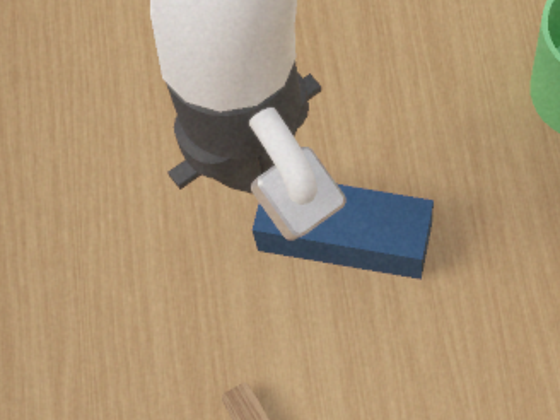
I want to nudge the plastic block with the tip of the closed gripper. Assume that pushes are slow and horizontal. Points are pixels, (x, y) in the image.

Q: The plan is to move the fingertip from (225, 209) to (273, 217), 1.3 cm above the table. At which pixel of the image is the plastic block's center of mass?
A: (344, 226)

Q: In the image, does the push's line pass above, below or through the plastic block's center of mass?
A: Through it

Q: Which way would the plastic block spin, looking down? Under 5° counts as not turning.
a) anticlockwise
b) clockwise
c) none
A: c
